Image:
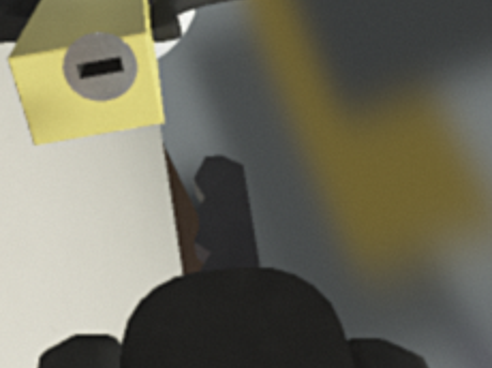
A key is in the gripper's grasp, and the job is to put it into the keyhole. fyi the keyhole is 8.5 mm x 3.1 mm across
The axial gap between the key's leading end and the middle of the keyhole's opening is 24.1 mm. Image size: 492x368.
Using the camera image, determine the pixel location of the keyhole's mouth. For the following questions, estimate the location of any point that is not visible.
(100, 67)

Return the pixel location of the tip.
(214, 163)

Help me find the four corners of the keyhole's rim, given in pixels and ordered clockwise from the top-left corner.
(76, 64), (120, 56), (124, 71), (80, 79)

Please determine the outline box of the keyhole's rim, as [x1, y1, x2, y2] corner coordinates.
[76, 56, 124, 79]

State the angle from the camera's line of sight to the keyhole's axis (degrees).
24°

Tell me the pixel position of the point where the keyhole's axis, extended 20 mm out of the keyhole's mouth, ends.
(93, 120)

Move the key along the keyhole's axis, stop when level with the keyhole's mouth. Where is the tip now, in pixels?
(195, 91)

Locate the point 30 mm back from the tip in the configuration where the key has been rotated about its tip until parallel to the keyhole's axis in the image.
(263, 344)

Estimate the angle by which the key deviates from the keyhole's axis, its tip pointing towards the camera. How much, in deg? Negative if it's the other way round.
3

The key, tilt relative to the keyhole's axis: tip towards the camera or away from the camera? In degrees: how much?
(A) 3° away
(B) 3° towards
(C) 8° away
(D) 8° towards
B

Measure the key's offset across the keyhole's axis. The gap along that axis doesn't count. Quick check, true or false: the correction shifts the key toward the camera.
True

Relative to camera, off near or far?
Far

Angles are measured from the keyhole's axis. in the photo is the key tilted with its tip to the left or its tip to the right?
right

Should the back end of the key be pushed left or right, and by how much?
Right, 6°

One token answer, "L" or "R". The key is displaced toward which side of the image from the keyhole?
R

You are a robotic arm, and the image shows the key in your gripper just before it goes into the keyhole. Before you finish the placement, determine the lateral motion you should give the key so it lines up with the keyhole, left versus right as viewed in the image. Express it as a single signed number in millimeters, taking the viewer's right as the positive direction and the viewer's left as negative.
-17.8 mm
